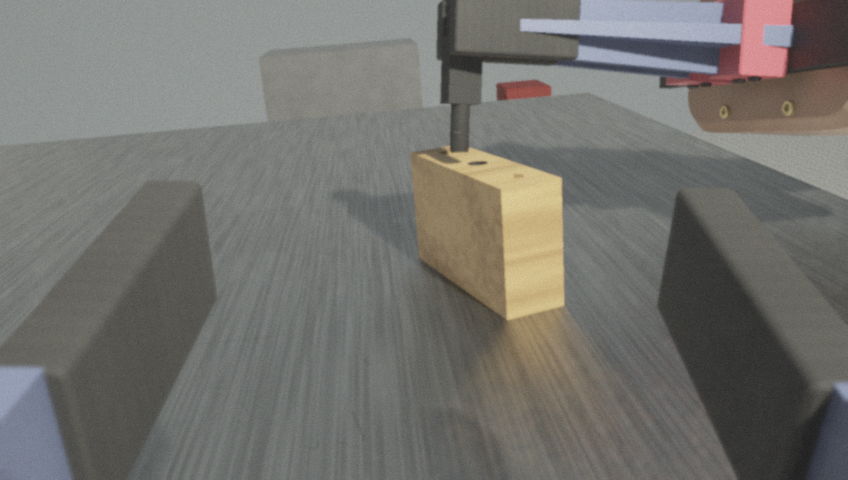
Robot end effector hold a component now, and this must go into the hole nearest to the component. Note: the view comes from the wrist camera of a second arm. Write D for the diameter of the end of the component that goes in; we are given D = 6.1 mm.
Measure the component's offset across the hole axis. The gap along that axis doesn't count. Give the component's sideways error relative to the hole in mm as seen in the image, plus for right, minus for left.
-6 mm
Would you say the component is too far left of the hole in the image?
Yes
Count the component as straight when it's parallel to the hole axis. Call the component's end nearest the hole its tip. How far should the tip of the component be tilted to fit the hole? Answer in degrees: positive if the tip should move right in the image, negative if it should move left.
+5°
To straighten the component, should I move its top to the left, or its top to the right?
Top to the left
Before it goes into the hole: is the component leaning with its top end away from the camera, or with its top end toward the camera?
away
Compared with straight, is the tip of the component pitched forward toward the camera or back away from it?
The tip is pitched forward toward the camera.
